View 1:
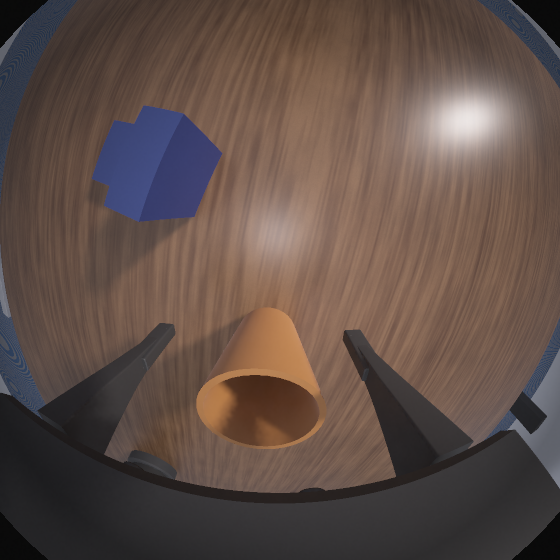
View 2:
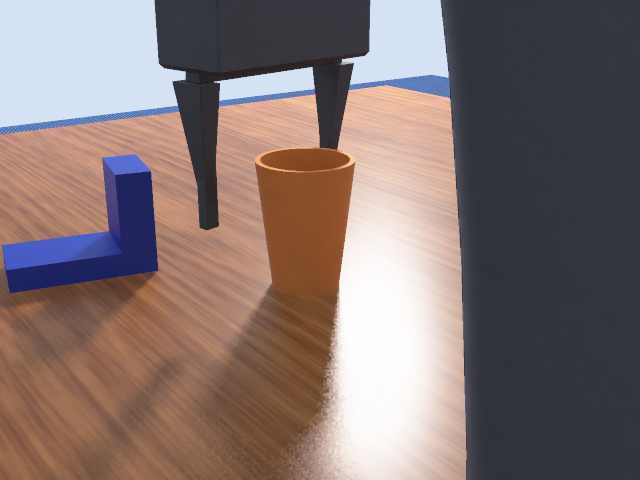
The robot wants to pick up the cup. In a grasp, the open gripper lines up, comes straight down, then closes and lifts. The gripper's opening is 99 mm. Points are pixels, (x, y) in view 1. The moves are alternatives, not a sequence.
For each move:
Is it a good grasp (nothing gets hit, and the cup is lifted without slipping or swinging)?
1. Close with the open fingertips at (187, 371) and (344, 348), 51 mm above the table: Yes.
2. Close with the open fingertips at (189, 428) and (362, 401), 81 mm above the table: Yes.
